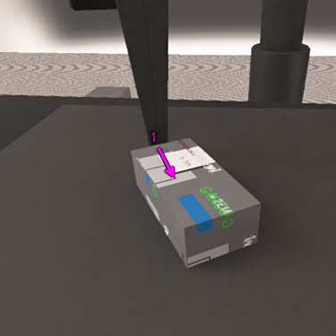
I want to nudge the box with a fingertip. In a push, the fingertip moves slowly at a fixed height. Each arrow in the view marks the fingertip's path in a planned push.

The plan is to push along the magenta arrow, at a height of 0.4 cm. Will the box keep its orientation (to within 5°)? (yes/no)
yes

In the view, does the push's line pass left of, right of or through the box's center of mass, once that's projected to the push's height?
Through it

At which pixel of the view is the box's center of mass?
(188, 192)
